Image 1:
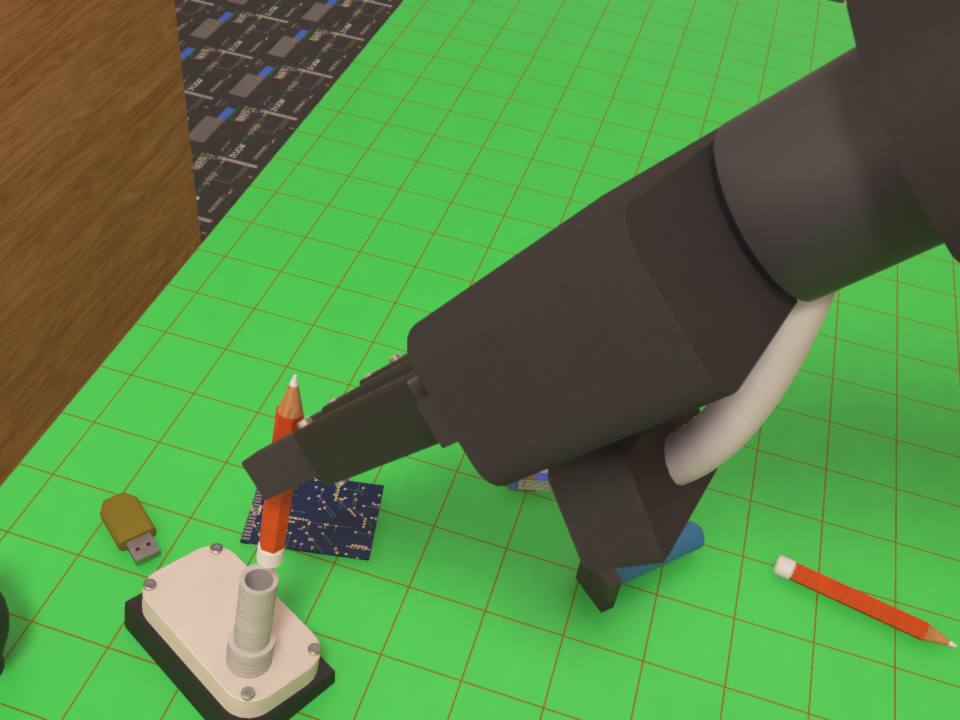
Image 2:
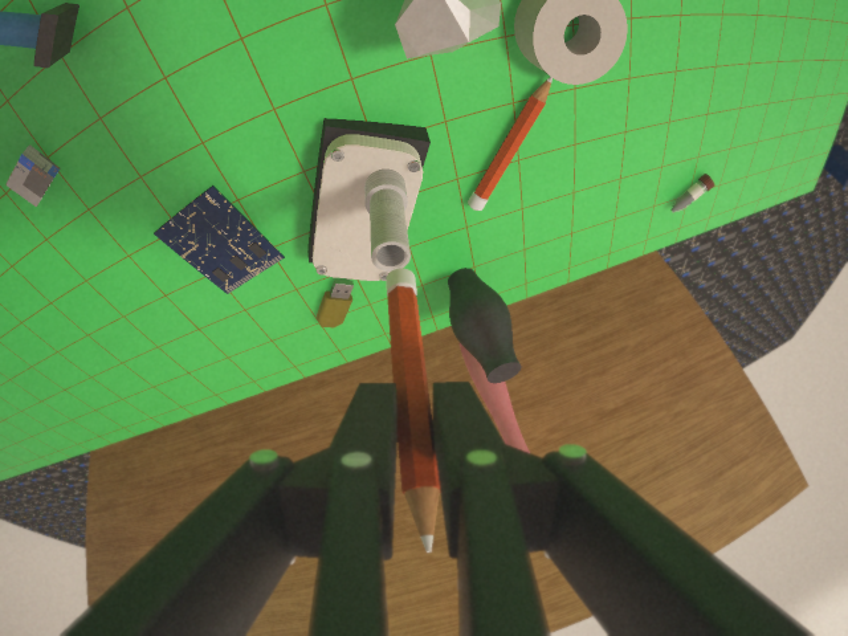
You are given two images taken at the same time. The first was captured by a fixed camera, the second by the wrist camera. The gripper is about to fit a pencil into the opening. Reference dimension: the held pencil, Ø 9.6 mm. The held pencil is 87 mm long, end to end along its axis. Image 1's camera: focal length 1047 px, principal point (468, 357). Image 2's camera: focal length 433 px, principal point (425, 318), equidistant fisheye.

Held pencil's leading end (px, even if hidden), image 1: (269, 560)
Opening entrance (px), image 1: (259, 578)
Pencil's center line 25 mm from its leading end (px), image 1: (276, 512)
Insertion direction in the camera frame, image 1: [-0.20, 0.78, 0.59]
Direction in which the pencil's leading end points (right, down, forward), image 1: [-0.20, 0.78, 0.59]
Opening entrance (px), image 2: (390, 257)
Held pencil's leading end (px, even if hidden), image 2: (400, 277)
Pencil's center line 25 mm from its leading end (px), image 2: (405, 335)
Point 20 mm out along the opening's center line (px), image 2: (394, 296)
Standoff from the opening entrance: 16.0 mm
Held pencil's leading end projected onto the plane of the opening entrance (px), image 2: (397, 246)
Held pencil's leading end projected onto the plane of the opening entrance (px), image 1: (265, 588)
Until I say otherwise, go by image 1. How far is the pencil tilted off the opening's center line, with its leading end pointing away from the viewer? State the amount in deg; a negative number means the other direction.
-0.5
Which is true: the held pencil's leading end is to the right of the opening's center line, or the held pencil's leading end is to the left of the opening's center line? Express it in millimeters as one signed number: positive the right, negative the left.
+2.7
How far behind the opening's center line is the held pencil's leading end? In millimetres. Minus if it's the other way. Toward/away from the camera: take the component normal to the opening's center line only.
-4.6
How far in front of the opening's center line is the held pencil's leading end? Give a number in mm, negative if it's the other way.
+4.6
